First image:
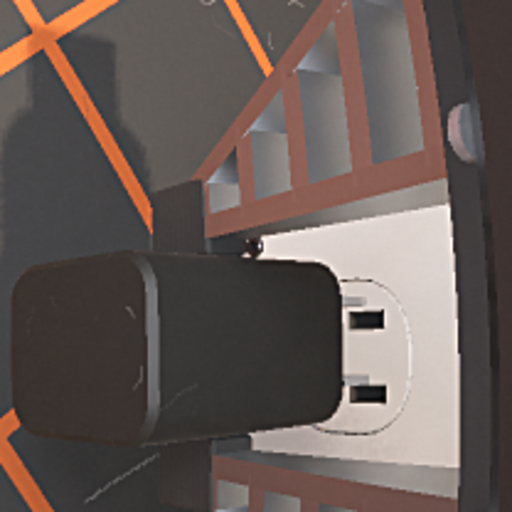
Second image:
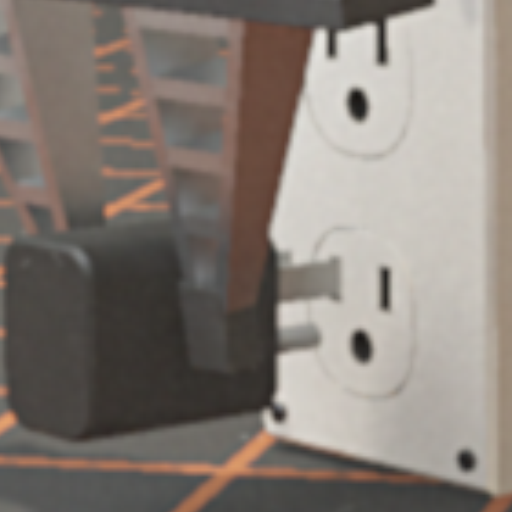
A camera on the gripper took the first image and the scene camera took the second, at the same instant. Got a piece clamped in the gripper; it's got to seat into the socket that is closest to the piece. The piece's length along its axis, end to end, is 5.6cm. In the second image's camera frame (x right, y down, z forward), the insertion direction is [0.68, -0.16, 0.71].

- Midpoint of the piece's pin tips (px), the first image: [330, 341]
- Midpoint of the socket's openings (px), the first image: [344, 357]
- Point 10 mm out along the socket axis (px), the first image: [309, 360]
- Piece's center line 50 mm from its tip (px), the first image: [105, 349]
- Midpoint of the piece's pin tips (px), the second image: [315, 301]
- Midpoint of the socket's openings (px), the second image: [360, 313]
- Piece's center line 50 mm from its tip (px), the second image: [73, 335]
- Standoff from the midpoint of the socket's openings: 7.5 mm
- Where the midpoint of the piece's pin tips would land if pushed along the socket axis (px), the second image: [349, 295]
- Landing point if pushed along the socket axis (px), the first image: [356, 340]
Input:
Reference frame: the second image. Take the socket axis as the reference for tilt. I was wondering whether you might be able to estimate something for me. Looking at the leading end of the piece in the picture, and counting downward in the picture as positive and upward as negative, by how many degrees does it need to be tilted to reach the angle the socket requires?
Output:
-2°
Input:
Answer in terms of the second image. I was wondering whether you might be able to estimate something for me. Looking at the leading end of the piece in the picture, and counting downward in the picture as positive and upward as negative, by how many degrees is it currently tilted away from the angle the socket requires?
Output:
+2°
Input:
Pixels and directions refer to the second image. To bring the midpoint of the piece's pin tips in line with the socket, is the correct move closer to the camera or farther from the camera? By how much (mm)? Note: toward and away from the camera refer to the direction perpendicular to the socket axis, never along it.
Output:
Closer, 2.2 mm
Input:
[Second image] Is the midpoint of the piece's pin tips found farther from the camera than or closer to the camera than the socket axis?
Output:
Farther
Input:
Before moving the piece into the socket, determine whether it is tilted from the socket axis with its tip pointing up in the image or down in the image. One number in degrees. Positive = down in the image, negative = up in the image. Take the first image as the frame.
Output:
1
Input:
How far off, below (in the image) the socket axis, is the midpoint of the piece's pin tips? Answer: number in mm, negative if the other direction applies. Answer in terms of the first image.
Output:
-2.9
